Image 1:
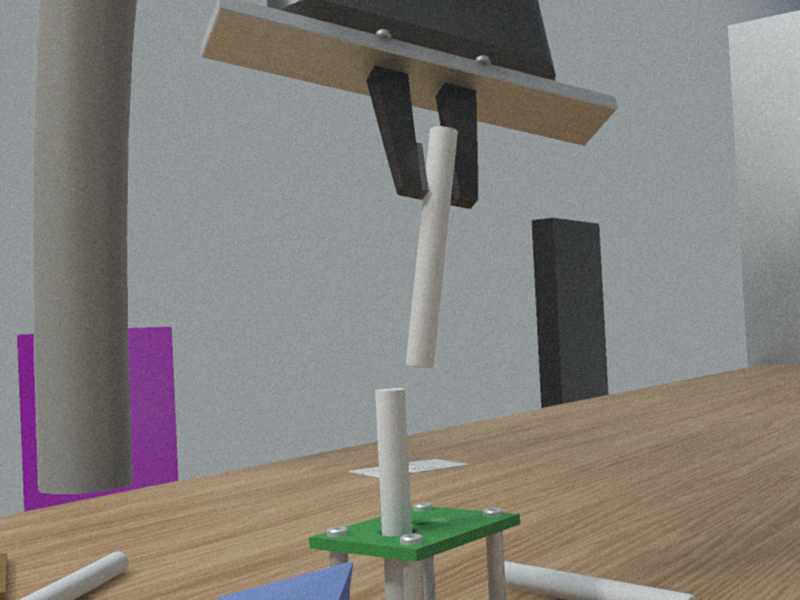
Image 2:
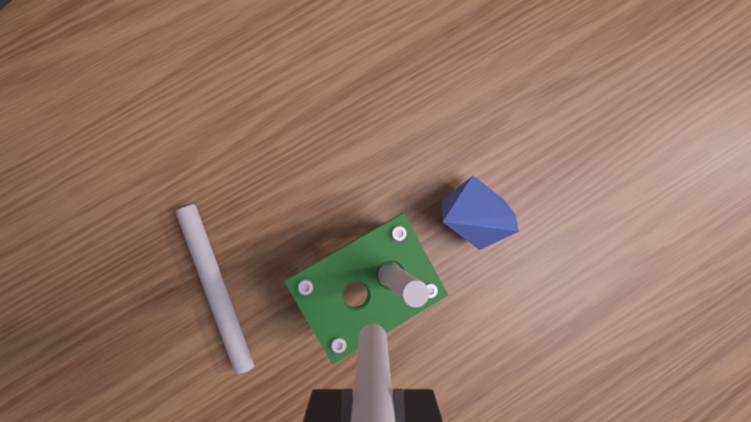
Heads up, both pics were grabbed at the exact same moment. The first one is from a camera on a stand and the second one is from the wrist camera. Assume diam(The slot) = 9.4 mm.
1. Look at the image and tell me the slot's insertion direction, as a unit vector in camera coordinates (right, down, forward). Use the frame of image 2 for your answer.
[-0.17, -0.03, 0.99]
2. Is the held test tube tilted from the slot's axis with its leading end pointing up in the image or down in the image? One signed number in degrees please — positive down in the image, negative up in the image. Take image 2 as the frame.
0
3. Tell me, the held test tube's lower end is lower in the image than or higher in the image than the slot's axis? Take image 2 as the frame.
Lower
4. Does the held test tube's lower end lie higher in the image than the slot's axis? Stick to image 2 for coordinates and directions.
No
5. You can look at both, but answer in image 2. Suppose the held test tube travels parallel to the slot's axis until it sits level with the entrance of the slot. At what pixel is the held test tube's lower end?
(352, 306)
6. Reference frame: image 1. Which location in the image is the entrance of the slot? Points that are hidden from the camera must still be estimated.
(429, 521)
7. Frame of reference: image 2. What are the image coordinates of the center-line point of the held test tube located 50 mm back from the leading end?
(372, 402)
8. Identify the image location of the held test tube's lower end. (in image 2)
(372, 336)
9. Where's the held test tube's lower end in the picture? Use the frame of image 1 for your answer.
(419, 367)
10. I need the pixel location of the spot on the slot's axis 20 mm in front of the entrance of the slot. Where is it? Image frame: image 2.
(364, 306)
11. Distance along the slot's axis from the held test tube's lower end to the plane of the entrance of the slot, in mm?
43 mm
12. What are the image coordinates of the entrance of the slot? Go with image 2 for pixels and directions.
(355, 295)
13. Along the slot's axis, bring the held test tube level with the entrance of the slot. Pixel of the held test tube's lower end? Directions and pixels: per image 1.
(427, 519)
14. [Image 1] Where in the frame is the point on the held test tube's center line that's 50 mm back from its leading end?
(437, 195)
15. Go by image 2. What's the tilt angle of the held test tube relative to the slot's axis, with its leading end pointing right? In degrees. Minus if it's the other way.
10
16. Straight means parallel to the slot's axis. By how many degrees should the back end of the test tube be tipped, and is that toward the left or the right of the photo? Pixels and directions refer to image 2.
10°, toward the right.
